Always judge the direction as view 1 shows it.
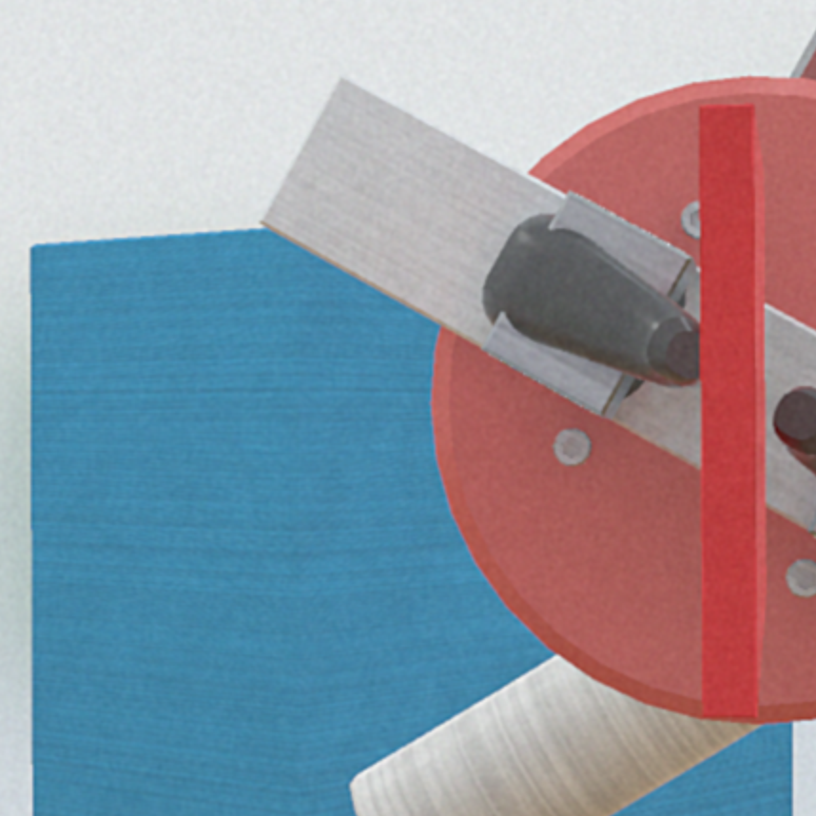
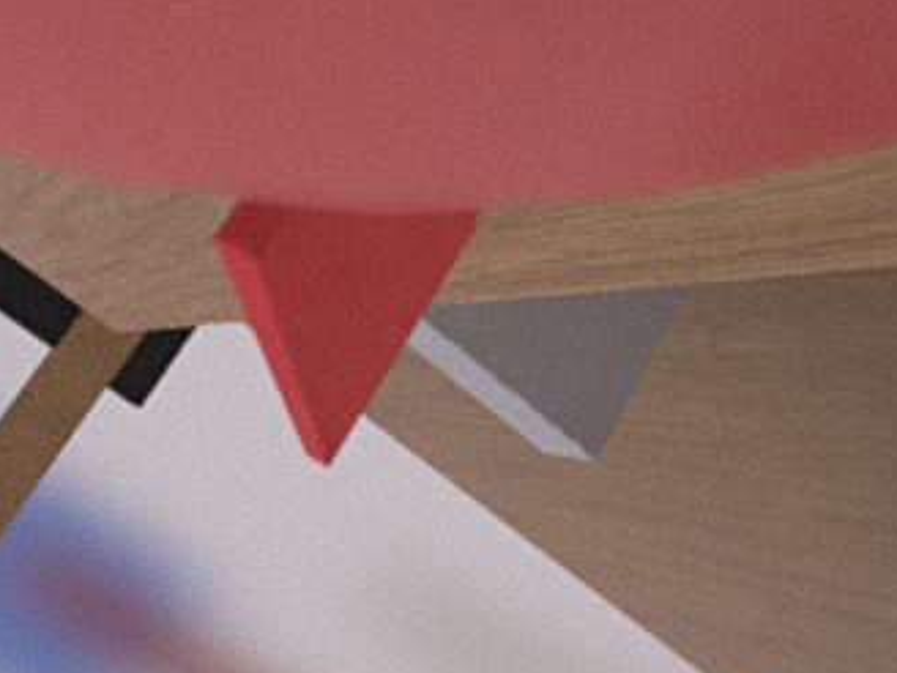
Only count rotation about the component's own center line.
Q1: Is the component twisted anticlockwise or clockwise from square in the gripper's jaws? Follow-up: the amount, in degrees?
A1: 29 degrees anticlockwise

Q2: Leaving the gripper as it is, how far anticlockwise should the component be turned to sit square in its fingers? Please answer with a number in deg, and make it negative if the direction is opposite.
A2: -29
